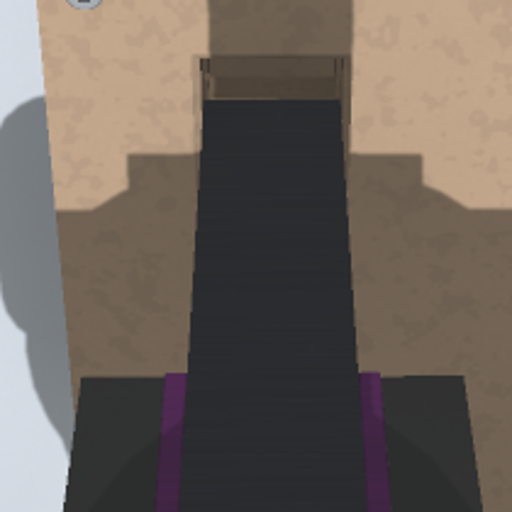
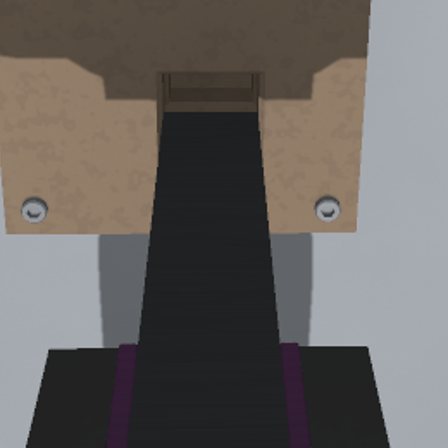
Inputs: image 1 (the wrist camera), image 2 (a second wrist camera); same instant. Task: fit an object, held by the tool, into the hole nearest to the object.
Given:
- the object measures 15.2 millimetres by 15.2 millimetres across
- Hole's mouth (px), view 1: [272, 125]
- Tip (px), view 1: [272, 158]
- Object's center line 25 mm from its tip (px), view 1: [272, 284]
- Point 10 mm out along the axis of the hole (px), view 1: [272, 169]
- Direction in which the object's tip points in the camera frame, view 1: [-0.01, -0.61, 0.79]
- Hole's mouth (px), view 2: [210, 120]
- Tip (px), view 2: [210, 153]
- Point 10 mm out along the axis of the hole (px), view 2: [210, 151]
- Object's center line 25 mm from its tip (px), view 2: [209, 253]
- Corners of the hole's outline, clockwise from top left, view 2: [161, 76], [259, 76], [257, 161], [163, 162]
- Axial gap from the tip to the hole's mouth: 9.1 mm
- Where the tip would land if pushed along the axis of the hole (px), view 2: [210, 124]
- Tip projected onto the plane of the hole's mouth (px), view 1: [272, 118]
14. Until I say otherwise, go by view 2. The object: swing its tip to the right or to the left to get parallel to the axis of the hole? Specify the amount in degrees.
0°
